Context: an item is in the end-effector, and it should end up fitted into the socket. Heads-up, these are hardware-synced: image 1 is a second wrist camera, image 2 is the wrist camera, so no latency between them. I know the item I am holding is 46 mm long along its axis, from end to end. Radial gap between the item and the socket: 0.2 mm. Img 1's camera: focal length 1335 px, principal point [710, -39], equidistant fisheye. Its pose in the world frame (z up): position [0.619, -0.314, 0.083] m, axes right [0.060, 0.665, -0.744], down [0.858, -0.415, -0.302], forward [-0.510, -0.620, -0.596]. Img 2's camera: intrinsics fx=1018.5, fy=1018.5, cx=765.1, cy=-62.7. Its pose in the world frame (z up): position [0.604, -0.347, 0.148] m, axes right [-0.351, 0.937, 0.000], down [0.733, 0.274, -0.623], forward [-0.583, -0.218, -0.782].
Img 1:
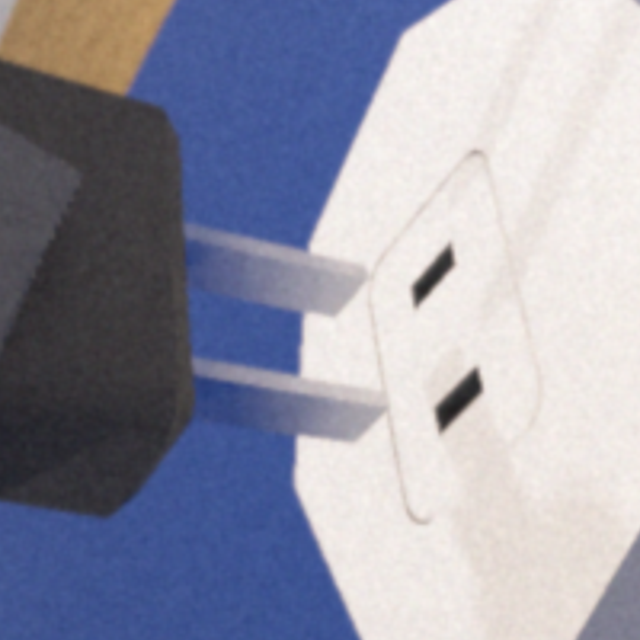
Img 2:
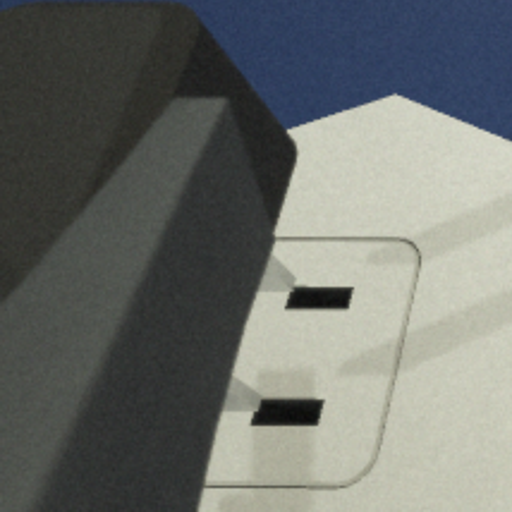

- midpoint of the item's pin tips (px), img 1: [364, 354]
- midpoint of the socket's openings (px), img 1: [444, 336]
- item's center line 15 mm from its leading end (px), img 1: [198, 322]
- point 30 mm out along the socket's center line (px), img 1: [107, 266]
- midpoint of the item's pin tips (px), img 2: [250, 343]
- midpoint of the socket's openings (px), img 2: [304, 353]
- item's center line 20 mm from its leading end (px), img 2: [167, 277]
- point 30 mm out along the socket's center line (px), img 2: [189, 255]
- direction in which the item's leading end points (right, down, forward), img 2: [0.00, 0.62, 0.78]
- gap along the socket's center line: 6.1 mm
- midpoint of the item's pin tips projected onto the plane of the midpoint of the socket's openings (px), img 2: [271, 359]
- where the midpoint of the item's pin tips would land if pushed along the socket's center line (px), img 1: [426, 364]

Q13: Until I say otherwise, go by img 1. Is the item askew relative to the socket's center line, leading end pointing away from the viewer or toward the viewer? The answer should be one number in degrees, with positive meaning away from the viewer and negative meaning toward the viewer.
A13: 0

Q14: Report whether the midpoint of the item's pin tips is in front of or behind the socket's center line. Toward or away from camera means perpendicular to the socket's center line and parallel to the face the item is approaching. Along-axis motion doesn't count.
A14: behind

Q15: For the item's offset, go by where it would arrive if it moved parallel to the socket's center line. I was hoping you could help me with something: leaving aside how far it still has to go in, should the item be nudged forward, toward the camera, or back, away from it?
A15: forward

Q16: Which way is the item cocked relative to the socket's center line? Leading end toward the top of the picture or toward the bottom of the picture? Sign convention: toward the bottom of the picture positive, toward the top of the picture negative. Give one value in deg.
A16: 0

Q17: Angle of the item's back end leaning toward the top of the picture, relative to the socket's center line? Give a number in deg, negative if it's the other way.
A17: 0
